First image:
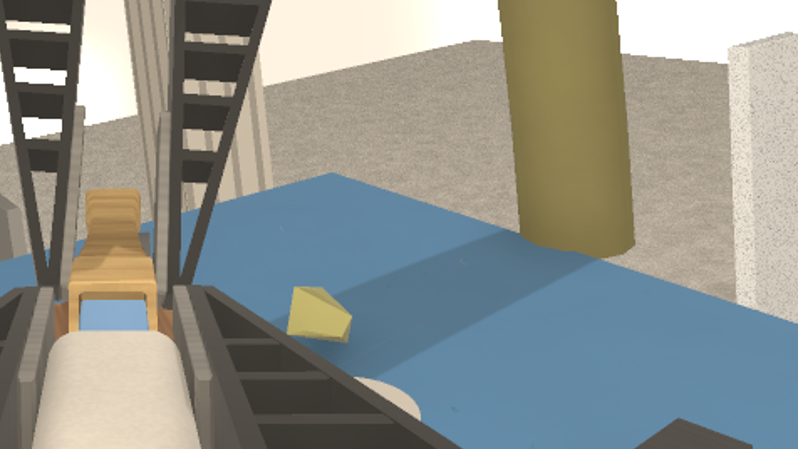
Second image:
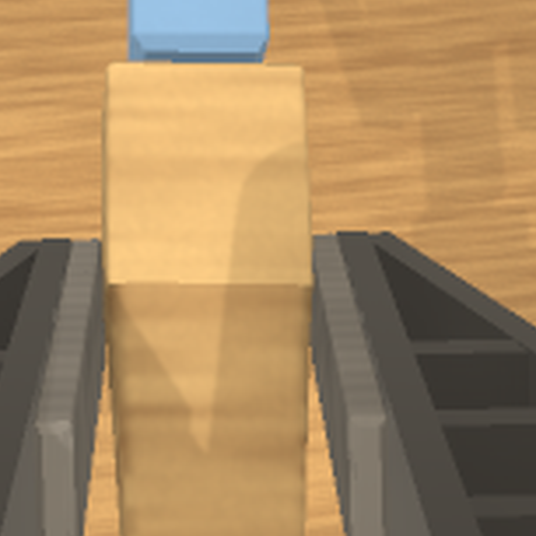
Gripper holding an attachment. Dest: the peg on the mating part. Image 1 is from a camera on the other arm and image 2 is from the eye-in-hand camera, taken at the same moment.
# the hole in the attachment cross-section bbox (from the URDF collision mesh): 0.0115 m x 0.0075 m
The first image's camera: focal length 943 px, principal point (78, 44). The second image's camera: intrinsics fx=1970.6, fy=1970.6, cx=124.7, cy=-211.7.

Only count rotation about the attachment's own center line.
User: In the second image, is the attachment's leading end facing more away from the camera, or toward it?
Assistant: Away

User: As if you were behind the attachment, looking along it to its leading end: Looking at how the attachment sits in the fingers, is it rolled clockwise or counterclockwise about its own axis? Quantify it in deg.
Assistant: 5° clockwise

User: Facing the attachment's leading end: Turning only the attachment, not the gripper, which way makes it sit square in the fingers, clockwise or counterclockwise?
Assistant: Clockwise
